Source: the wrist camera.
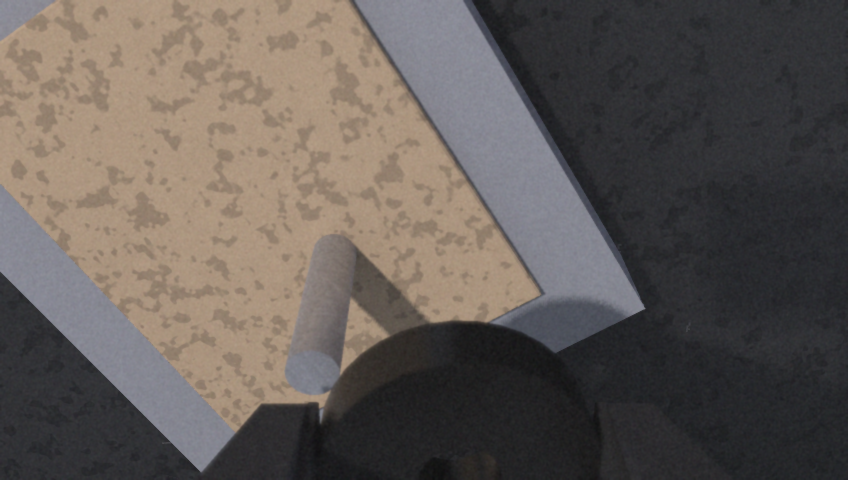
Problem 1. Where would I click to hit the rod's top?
(312, 373)

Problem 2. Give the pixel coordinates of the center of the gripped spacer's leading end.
(453, 430)

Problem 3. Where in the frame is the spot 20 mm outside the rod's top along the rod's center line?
(296, 458)

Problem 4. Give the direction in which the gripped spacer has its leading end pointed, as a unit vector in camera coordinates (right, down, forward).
[-0.05, -0.46, 0.88]

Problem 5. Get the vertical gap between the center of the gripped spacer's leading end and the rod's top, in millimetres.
12.1

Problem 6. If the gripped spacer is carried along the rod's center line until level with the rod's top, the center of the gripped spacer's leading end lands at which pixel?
(451, 381)

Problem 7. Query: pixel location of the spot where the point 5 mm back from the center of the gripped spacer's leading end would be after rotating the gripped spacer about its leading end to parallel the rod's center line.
(455, 453)

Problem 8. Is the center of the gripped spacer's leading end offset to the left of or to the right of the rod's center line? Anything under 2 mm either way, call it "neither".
Right

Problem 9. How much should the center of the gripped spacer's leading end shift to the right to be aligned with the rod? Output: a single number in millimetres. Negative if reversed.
-23.0

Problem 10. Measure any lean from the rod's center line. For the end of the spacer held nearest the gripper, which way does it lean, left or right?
right

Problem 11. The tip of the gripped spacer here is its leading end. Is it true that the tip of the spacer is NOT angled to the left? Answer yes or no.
no

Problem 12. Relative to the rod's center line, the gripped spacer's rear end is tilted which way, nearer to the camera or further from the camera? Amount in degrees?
0°

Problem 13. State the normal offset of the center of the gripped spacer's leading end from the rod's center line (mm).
23.0
